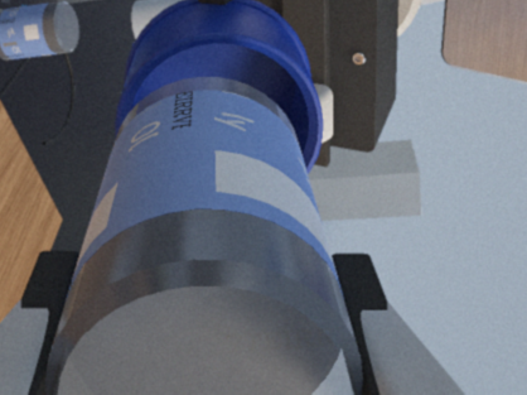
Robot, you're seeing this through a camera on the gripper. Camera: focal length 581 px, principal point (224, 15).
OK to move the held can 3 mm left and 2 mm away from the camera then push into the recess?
No. That move goes the wrong way. Shift the held can 3 mm right and 2 mm away from the camera. Then guide it straight in.
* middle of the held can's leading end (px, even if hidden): (206, 158)
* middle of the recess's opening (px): (219, 132)
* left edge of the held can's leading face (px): (123, 159)
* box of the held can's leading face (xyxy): [123, 81, 288, 228]
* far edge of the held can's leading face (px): (208, 228)
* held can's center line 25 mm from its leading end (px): (206, 232)
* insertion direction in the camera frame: [-0.03, -0.30, 0.95]
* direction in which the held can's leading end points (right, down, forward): [-0.03, -0.30, 0.95]
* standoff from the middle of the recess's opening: 14 mm
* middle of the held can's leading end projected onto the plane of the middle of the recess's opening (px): (206, 126)
